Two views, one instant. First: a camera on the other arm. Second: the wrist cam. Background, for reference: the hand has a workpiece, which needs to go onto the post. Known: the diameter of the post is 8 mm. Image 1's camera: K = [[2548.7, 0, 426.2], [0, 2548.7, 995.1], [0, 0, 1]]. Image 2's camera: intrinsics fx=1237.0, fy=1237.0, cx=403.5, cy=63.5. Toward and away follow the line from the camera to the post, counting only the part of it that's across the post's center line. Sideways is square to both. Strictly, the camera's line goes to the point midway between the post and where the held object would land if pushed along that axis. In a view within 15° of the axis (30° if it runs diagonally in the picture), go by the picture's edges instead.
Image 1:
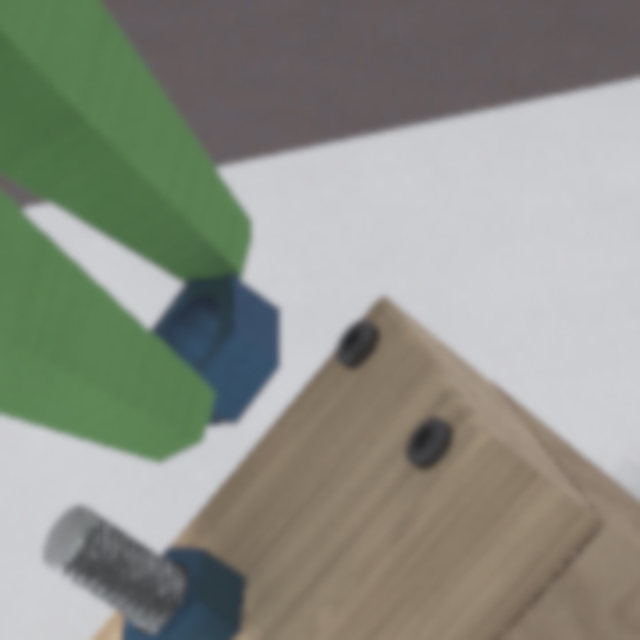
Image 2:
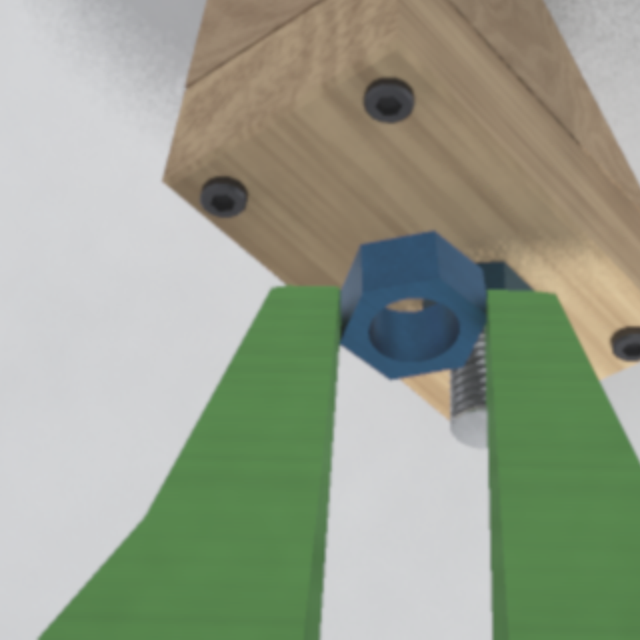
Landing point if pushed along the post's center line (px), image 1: (251,379)
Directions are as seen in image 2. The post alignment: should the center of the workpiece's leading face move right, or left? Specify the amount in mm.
7.8 mm right
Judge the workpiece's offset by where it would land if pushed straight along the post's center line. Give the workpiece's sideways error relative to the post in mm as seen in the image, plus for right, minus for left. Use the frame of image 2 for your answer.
-7.8 mm
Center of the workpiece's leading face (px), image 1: (236,369)
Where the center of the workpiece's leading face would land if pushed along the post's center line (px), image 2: (410,266)
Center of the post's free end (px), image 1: (64,534)
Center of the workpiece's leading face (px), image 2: (409,280)
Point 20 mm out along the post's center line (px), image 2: (489,595)
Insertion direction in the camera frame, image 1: [0.68, 0.39, 0.61]
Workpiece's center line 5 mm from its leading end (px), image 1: (200,344)
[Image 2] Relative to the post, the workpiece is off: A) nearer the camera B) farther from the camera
A
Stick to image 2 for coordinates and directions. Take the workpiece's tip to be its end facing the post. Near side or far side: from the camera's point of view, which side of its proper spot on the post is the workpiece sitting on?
Near side
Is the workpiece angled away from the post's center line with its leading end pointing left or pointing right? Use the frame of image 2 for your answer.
Left
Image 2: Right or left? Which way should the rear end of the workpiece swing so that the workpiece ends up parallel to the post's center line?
Left
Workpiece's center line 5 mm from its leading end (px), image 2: (413,317)
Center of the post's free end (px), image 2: (483,430)
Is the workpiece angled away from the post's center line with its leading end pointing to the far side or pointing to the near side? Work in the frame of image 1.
Far side
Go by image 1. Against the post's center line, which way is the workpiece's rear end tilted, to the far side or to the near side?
Near side
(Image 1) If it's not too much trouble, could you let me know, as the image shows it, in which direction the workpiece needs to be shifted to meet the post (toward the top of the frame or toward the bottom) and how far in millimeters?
Toward the bottom of the frame, 24.0 mm
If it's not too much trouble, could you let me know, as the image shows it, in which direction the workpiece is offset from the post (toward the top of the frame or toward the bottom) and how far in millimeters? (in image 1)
Toward the top of the frame, 24.0 mm
